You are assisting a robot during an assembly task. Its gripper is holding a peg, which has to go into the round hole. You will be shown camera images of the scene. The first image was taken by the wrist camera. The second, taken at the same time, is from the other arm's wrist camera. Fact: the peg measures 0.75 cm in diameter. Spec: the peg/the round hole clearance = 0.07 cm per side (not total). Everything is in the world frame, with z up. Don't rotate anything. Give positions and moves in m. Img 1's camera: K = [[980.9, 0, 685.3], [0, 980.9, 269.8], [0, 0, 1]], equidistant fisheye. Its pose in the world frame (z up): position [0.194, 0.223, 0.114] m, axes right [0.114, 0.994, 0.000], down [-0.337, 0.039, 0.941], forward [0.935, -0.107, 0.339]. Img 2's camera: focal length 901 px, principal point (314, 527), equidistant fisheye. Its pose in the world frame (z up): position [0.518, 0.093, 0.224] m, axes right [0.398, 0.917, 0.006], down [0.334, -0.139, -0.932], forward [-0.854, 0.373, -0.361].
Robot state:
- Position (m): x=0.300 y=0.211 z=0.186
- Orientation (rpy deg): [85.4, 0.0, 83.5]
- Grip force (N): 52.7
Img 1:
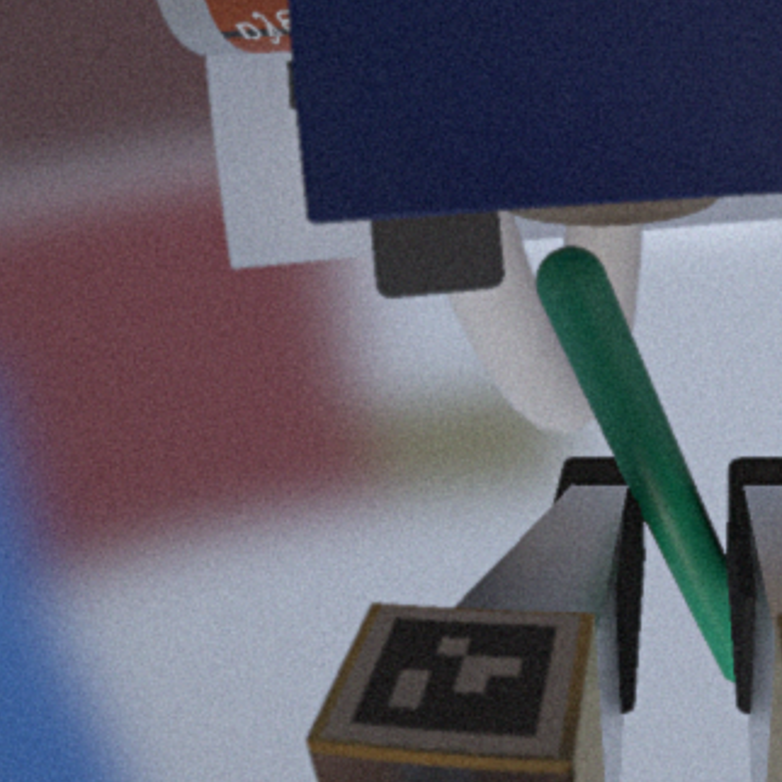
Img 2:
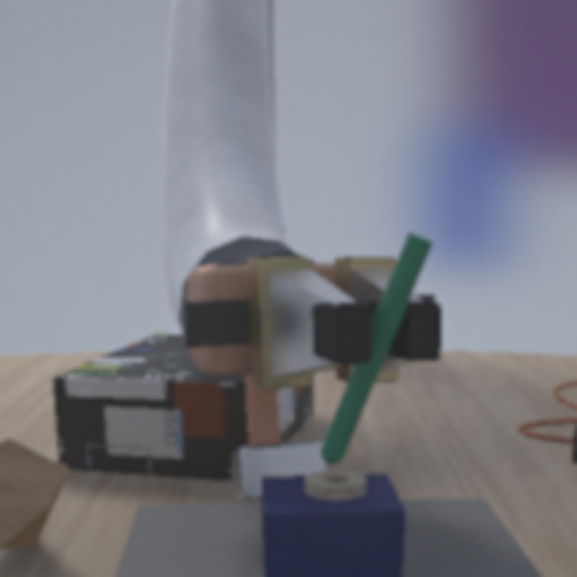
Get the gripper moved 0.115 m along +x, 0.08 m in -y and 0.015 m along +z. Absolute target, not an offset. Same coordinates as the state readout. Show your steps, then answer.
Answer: Now at x=0.300 y=0.211 z=0.186
Move by x=0.115 y=-0.080 z=0.015
x: 0.300 + 0.115 = 0.415
y: 0.211 - 0.080 = 0.131
z: 0.186 + 0.015 = 0.201
Answer: x=0.415 y=0.131 z=0.201
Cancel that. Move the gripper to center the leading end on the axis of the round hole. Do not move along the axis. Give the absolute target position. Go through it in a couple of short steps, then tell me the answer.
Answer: Now at x=0.300 y=0.211 z=0.186
Move by x=-0.011 y=0.007 z=0.000
x: 0.300 - 0.011 = 0.289
y: 0.211 + 0.007 = 0.218
z: 0.186 + 0.000 = 0.186
Answer: x=0.289 y=0.218 z=0.186
